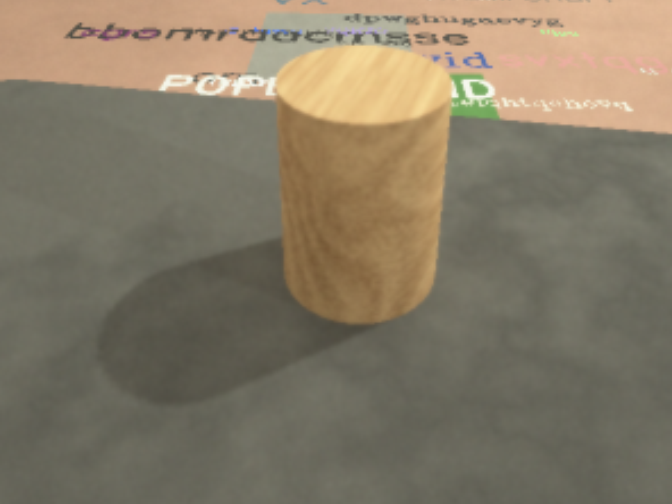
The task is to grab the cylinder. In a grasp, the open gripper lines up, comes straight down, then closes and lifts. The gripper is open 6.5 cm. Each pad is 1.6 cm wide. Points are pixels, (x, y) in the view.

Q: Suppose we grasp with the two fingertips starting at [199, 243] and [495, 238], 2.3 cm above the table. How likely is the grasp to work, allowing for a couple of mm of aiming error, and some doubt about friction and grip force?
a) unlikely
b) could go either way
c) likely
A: b
